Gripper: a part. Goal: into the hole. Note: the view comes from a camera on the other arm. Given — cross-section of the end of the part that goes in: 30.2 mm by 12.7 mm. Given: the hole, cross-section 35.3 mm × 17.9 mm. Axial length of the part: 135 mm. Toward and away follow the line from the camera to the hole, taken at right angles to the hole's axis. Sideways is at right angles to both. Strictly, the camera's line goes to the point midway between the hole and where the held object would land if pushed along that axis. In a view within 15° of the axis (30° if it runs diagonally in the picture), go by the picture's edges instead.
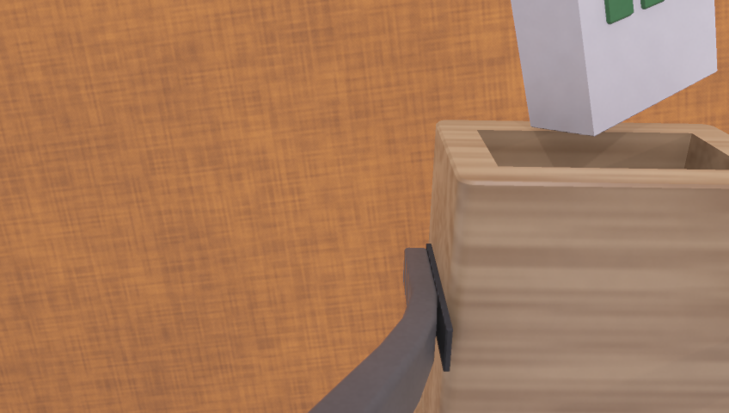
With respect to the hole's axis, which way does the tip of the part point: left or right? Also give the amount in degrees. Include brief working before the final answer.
Tip at (624, 99)
10 mm back along its center line: (618, 39)
If it were straight, that would be at (635, 37)
The difference has a component of 16.4 px left
At about 6.74 px/mm, that's 16.4 / 6.74 = 2.4 mm
Its back end leans asin(2.4 / 10) = 14° that way, so its tip points right
Final answer: right, 14°
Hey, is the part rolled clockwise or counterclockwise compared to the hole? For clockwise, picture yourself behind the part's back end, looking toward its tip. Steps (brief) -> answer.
Across its tip, its midline runs from (593, 96) to (659, 102)
Matched to the hole, that would run from (611, 90) to (640, 109)
So it's rolled about 32° counterclockwise
Final answer: counterclockwise
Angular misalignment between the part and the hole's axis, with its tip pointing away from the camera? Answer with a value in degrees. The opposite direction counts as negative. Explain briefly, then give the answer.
If it were straight, the part would be seen about 78° from end-on
It's seen about 72° from end-on
Its back end leans 78 - 72 = 6° towards the camera, so its tip points away from the camera
Final answer: +6
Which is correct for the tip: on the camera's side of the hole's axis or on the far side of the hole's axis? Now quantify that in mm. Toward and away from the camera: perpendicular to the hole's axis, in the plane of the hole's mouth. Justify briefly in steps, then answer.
Tip at (624, 99), hole at (603, 148)
Gap along the axis ≈ 4.8 mm
Pushed straight in, it lands at (619, 127)
Its miss has a component of 22.4 px away from the camera
Scale that way ≈ 1.7 px/mm
Offset = 22.4 / 1.7 = 13.2 mm
Final answer: far side, 13.2 mm
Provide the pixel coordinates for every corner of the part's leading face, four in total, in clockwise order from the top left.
(530, 127), (649, 69), (717, 72), (594, 137)
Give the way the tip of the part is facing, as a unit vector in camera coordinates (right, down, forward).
[0.25, 0.89, 0.38]
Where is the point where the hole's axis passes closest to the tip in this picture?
(608, 117)
